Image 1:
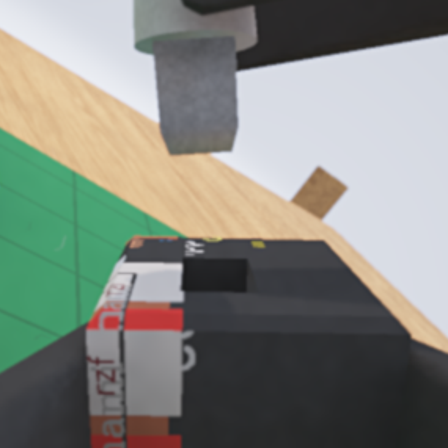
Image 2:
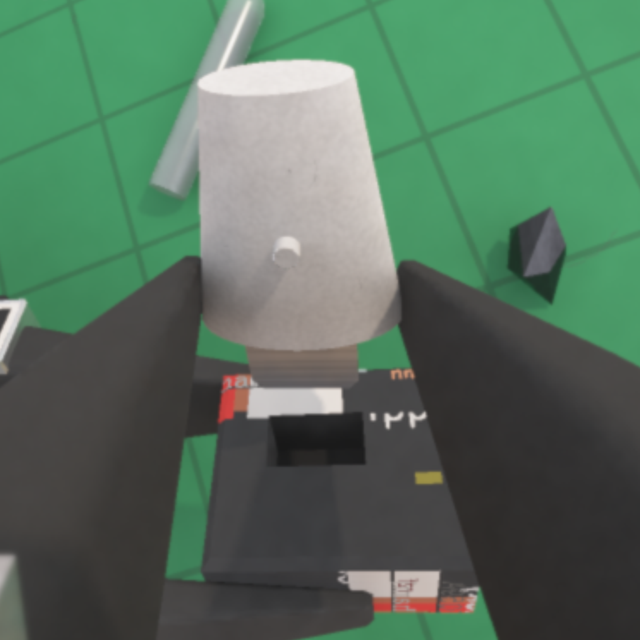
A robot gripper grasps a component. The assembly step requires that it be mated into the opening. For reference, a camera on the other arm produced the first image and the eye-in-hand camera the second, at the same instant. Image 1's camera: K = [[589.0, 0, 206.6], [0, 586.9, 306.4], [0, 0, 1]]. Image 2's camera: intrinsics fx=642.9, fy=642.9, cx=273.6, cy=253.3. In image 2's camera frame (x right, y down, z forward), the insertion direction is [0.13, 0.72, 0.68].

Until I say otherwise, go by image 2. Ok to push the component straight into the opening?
Not yet. Swing the component's rear end 5° toward the viewer, pivoting on its leading end. Move the component 0.6 mm to the left and 2.5 mm toward the viewer. Then guide it straight in.
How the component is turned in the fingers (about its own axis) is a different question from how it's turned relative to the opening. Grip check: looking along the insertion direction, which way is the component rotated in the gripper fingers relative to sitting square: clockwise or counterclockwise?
Clockwise
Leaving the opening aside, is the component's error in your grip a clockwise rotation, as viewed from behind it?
Yes
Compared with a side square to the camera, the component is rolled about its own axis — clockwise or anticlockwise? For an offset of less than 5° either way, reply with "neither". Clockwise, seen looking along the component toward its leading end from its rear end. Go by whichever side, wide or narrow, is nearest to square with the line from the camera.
Clockwise
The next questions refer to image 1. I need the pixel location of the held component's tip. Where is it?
(202, 150)
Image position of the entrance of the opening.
(217, 273)
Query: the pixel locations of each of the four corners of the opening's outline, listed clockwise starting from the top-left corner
(182, 257), (248, 258), (259, 292), (179, 291)
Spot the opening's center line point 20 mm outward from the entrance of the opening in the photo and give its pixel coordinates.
(221, 130)
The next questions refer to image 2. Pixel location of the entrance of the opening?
(315, 438)
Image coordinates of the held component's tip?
(307, 369)
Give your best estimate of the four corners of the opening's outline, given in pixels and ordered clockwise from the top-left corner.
(268, 415), (362, 411), (366, 464), (265, 467)
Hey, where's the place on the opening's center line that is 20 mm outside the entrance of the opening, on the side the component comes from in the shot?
(304, 372)
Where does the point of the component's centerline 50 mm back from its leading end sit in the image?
(275, 82)
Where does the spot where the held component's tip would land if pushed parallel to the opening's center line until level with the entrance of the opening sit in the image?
(316, 426)
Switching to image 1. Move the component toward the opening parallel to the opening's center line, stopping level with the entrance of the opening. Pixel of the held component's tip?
(199, 272)
